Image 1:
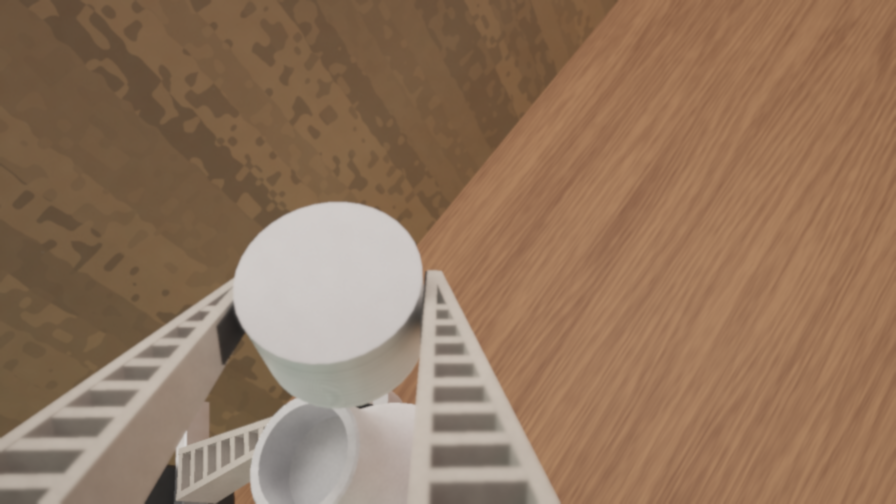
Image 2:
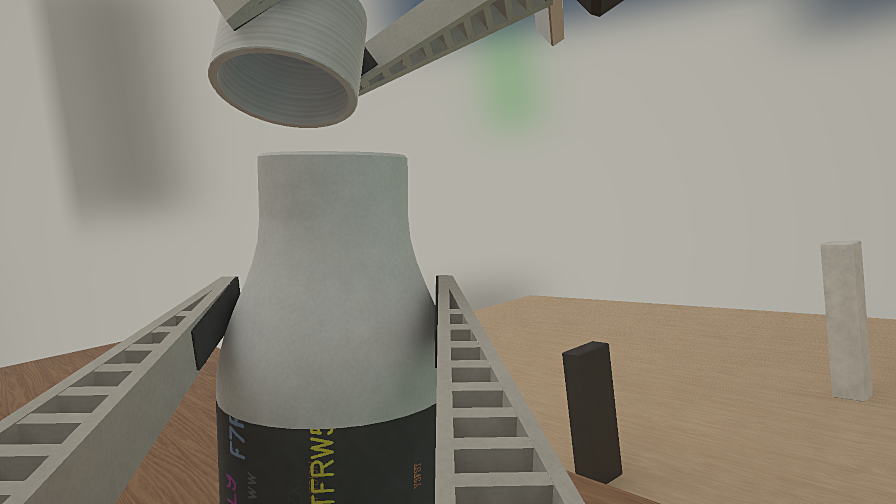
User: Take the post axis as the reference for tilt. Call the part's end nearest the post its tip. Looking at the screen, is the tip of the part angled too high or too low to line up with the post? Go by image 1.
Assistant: Too low

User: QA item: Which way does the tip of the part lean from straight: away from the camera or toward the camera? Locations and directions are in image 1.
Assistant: The tip leans 21° away from the camera.

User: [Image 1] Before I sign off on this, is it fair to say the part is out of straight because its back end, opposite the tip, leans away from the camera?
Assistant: No

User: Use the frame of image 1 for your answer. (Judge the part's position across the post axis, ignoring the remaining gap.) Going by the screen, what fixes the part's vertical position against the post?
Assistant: Bring it lower

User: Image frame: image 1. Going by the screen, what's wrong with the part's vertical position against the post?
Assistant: It's high

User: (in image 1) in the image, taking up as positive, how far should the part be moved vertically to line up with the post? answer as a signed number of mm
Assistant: -30.8 mm

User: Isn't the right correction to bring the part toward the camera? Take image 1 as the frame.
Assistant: No

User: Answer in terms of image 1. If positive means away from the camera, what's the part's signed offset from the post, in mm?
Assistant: -8.0 mm
